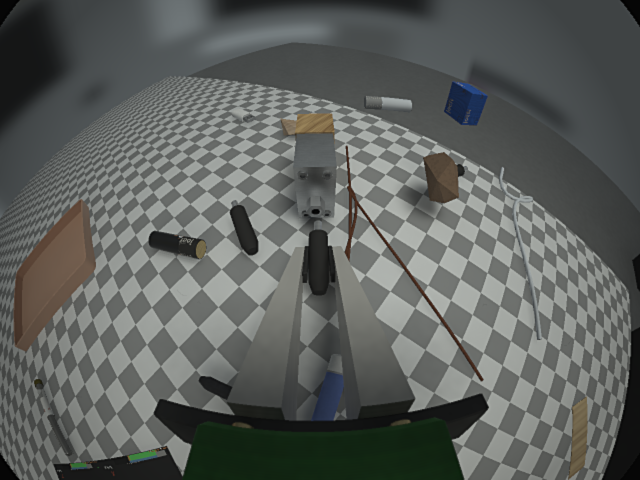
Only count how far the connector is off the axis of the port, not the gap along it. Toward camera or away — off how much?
9.3 mm away from the camera.

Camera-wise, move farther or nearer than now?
Nearer

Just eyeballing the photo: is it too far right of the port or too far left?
It's too far right.

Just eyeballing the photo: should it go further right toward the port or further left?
It should go further left.
